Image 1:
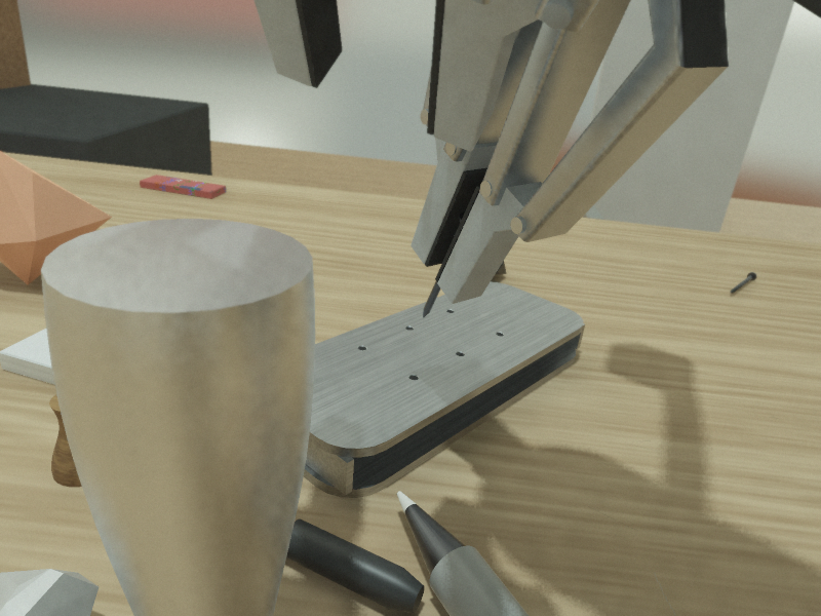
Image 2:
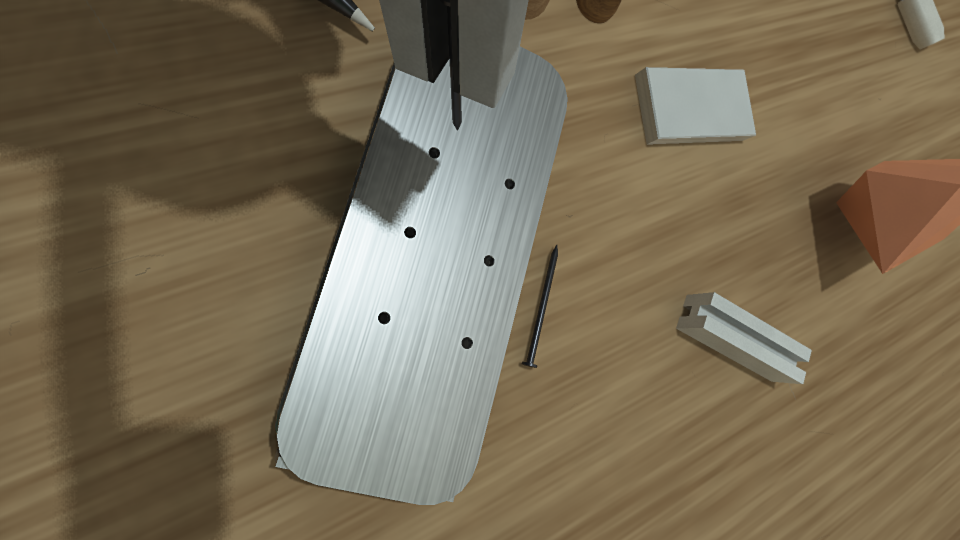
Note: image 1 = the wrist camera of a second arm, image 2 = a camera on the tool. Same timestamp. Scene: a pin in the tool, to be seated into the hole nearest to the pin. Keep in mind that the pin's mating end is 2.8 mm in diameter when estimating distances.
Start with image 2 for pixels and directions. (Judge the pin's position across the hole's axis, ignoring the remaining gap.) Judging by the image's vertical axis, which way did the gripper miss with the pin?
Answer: Down
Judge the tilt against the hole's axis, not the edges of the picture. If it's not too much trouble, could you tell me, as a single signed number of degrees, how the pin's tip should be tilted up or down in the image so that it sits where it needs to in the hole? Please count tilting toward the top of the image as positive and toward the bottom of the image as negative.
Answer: +14.6°
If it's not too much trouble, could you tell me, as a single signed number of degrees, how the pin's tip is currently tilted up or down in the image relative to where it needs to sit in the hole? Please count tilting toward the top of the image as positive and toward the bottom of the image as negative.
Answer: -14.6°
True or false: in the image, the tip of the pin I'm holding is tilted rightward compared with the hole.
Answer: True
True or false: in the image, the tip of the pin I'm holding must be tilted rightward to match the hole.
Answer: False
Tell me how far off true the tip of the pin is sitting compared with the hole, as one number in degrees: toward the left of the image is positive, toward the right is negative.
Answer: -19.7°
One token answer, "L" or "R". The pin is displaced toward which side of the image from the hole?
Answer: L
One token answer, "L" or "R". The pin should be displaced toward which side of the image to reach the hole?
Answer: R
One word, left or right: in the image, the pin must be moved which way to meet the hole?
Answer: right
